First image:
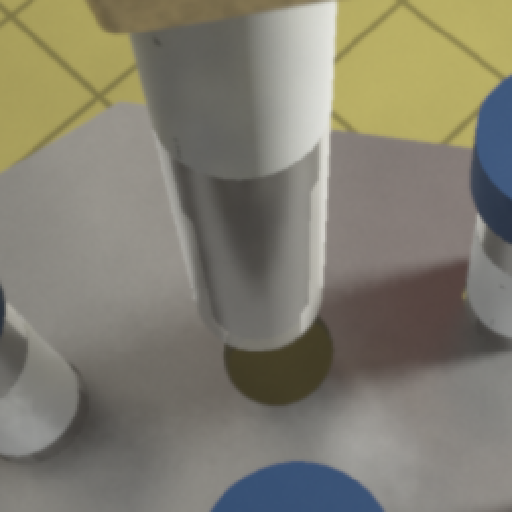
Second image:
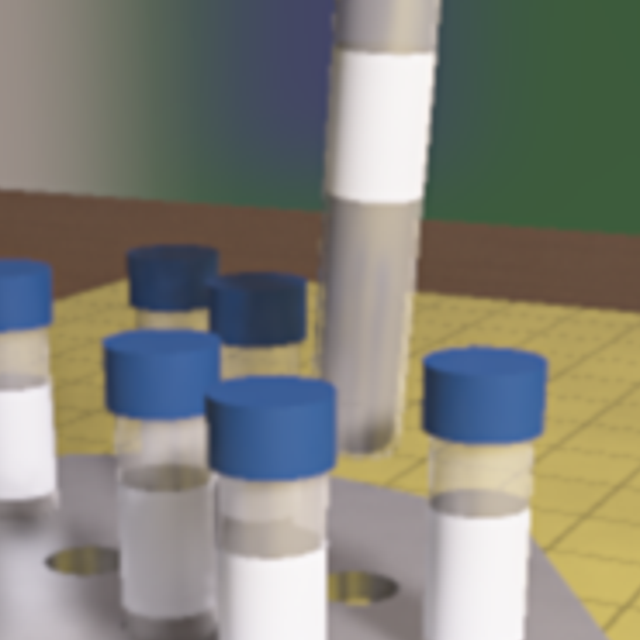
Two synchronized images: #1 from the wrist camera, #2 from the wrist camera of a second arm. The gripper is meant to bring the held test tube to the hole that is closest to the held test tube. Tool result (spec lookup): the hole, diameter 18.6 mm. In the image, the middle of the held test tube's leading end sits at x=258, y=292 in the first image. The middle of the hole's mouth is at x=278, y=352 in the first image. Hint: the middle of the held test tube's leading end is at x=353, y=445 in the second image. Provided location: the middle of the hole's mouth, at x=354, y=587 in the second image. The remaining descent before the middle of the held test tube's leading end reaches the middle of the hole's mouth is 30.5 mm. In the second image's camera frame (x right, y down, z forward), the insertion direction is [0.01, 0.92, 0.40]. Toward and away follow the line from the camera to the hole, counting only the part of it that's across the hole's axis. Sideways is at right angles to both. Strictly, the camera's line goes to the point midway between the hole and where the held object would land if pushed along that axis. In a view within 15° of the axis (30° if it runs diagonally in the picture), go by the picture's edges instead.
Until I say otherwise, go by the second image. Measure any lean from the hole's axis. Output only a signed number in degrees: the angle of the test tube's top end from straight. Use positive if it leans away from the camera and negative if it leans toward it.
-4
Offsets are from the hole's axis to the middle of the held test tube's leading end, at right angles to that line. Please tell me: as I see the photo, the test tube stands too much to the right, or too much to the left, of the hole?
Too much to the left
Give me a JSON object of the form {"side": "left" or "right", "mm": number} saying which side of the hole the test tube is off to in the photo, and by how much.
{"side": "left", "mm": 0.7}
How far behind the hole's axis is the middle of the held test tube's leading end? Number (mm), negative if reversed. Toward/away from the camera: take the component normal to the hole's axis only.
-0.9
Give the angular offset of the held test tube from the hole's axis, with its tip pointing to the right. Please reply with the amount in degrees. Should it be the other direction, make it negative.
-3
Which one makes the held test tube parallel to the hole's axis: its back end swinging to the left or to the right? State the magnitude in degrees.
3° left
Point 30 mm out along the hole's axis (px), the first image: x=255, y=288
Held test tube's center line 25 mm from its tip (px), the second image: x=362, y=322
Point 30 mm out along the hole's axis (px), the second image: x=357, y=446
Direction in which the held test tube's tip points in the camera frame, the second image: [-0.05, 0.88, 0.47]
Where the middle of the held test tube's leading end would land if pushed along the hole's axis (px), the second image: x=351, y=588
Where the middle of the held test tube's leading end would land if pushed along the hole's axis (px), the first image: x=281, y=357
